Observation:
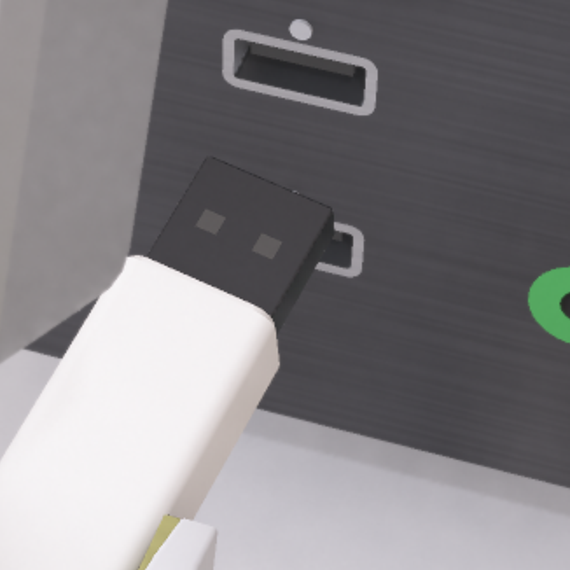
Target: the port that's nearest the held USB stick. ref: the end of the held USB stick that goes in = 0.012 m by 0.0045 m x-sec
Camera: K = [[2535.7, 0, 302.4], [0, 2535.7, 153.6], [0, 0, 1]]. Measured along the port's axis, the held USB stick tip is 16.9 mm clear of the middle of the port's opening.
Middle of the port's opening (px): [299, 72]
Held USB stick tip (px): [271, 193]
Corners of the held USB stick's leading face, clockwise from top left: [207, 153], [334, 207], [336, 233], [211, 179]
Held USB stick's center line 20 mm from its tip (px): [158, 387]
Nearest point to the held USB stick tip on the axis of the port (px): [242, 196]
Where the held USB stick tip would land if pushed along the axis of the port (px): [327, 68]

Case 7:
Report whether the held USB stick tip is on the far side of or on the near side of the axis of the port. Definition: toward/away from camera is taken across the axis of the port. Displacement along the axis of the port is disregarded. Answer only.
Near side

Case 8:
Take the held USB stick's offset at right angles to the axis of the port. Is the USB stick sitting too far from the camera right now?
No

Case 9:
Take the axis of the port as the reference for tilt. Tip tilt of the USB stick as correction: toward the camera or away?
As correction, the tip should be tilted 19° away from the camera.

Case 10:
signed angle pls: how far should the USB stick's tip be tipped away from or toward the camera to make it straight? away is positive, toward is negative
+19°

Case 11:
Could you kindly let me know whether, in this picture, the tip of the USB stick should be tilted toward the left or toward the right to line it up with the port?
The tip should be tilted toward the left.

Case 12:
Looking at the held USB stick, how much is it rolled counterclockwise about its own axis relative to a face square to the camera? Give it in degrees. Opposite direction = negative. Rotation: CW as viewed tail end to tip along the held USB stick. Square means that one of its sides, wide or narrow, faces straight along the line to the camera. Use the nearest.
+17

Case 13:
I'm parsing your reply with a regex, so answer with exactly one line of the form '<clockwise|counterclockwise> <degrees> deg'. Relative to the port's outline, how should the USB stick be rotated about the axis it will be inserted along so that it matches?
counterclockwise 2 deg

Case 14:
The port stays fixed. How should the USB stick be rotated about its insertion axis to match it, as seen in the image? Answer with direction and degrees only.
counterclockwise 2 degrees
